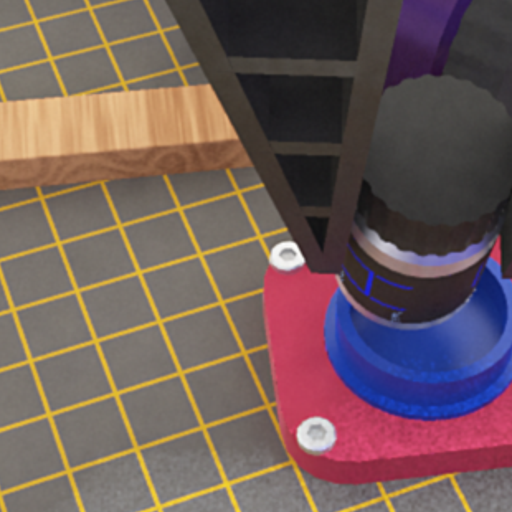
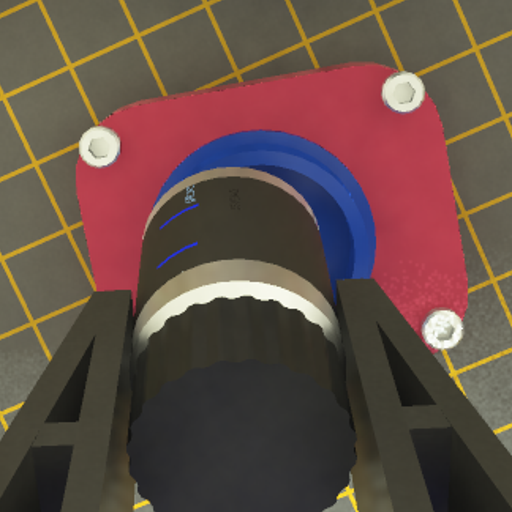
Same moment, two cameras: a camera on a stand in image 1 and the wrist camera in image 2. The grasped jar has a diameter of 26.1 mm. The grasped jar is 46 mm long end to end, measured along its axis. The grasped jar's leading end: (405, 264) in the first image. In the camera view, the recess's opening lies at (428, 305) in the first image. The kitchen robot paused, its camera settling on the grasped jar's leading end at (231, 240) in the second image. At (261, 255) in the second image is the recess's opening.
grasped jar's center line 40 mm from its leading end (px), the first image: (434, 167)
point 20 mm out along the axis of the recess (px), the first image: (438, 235)
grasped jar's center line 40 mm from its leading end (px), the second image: (240, 416)
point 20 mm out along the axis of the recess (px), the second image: (264, 293)
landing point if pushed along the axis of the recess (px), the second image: (231, 230)
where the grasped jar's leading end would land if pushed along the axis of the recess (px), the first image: (402, 286)

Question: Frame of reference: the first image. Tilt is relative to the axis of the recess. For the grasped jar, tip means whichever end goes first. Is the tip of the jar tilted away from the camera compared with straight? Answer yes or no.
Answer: yes

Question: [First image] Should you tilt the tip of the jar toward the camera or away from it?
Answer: toward

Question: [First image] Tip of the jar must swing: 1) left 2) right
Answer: 2

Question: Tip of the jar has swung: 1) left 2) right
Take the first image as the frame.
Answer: 1

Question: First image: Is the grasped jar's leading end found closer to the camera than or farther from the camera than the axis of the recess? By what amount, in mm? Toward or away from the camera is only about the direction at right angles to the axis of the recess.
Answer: farther, 3.6 mm

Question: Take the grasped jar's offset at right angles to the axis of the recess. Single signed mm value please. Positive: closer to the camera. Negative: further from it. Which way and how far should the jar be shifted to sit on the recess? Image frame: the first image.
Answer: 3.6

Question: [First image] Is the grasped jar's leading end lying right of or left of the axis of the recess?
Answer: left

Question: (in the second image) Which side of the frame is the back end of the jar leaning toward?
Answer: Right

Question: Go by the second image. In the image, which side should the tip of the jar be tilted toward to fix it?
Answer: Right
